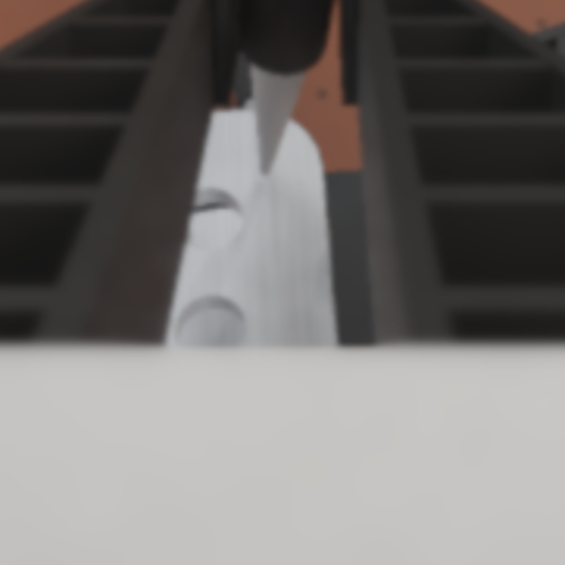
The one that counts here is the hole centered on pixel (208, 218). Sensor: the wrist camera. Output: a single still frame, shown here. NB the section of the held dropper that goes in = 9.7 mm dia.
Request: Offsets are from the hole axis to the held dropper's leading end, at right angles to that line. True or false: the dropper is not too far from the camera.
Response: False
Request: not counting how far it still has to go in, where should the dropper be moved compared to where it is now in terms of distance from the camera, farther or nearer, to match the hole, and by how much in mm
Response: nearer, 7 mm
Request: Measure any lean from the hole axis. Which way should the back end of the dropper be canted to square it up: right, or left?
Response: It should be canted left.
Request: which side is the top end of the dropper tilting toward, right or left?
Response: right
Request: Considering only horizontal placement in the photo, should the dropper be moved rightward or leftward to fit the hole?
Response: It should be moved leftward.
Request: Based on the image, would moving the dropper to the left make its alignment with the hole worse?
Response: No
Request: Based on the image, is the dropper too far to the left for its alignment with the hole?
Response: No
